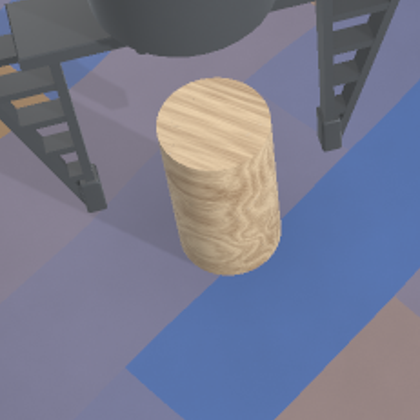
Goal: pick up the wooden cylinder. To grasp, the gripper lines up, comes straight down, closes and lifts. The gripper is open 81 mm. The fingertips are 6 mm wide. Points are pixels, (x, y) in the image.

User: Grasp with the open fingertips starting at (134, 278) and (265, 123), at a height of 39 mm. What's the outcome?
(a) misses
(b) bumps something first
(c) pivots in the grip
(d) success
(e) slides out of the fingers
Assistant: d
